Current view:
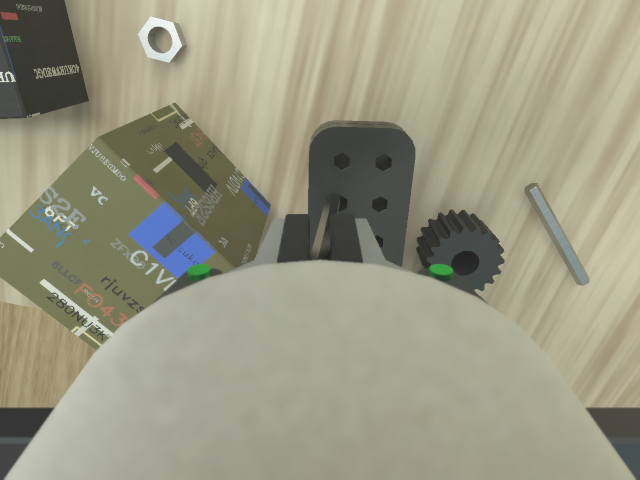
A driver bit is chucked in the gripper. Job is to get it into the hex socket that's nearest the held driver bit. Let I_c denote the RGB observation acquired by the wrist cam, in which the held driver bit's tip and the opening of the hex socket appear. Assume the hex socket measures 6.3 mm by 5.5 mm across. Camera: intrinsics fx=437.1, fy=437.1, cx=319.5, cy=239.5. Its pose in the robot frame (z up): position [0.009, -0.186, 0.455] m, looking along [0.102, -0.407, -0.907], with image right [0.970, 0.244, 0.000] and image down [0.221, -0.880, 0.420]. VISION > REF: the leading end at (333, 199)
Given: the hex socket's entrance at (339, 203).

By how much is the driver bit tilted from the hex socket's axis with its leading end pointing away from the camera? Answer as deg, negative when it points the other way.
1

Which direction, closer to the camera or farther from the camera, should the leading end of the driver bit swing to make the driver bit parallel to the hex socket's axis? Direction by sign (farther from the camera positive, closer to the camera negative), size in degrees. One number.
-1

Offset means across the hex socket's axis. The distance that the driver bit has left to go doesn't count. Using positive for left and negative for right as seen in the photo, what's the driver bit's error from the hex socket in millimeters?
+2 mm

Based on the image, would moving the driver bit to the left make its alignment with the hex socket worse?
Yes

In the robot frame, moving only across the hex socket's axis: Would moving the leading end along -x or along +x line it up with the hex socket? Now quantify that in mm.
3 mm +x

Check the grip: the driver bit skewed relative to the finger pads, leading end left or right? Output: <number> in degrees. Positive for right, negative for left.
6

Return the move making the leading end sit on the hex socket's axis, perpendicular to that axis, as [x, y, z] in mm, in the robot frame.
[3.0, -1.6, 0.0]

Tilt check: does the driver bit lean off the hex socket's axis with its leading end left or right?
right

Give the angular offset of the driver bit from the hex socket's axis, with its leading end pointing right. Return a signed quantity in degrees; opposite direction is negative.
6

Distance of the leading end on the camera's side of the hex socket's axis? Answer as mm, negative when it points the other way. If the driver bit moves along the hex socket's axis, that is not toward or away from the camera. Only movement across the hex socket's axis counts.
3

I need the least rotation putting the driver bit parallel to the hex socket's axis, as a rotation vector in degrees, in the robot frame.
[-1, 6, 0]

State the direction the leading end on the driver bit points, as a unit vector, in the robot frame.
[0.10, 0.02, -0.99]
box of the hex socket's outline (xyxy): [332, 196, 347, 210]
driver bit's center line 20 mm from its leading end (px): (328, 219)
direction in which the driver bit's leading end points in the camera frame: [0.10, -0.42, 0.90]
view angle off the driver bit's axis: 20°
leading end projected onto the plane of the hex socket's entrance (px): (333, 198)
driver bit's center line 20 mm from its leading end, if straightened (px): (335, 219)
